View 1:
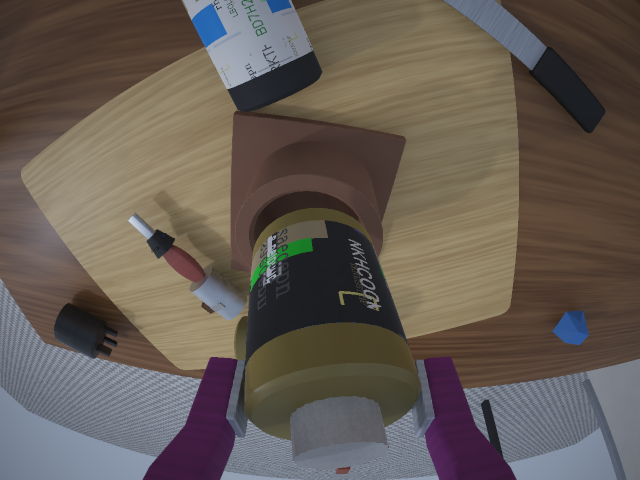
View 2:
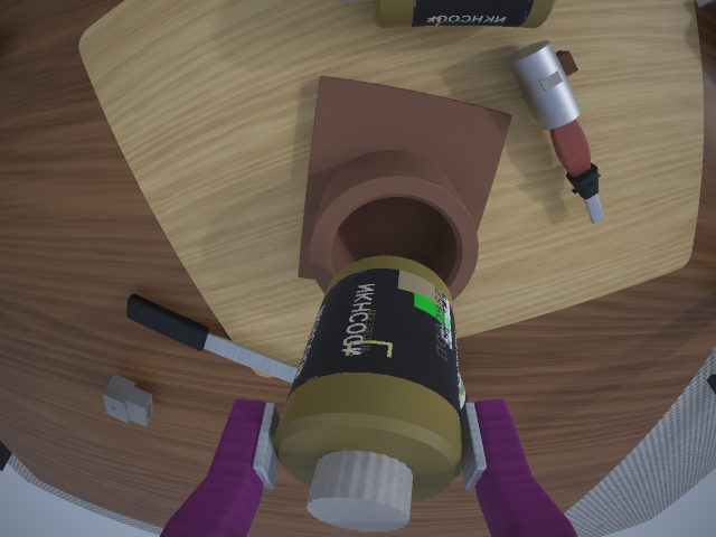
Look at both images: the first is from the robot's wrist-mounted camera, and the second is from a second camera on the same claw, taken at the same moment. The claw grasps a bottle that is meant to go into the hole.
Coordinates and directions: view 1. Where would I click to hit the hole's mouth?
[308, 242]
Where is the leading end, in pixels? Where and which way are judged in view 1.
[313, 256]
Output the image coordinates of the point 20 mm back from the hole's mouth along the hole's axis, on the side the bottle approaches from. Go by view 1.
[305, 271]
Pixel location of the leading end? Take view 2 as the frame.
[388, 308]
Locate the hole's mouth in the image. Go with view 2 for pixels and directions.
[395, 258]
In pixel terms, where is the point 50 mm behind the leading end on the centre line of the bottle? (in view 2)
[372, 420]
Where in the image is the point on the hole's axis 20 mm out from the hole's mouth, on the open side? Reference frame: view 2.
[398, 287]
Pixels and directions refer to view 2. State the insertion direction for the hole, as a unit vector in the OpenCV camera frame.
[0.02, -0.54, 0.84]
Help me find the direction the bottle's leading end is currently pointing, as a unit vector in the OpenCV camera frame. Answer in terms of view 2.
[0.15, -0.54, 0.83]
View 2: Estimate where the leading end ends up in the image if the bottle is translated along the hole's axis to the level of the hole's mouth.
[386, 276]
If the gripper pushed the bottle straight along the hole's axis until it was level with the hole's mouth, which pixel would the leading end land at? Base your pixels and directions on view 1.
[314, 226]
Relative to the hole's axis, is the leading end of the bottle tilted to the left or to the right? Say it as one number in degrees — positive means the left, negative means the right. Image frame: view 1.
7
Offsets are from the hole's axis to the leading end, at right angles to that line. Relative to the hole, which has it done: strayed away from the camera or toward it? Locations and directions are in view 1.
toward
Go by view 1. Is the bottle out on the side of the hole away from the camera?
No
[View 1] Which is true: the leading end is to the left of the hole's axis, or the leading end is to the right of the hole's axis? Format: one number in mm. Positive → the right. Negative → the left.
2.5
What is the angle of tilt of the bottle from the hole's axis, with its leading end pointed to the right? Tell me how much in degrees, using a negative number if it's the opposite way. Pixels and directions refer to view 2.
7
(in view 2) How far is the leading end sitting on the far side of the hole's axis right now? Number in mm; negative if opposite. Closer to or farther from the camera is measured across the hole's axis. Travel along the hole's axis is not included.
8.5
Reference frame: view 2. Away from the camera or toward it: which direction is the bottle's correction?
Toward the camera.
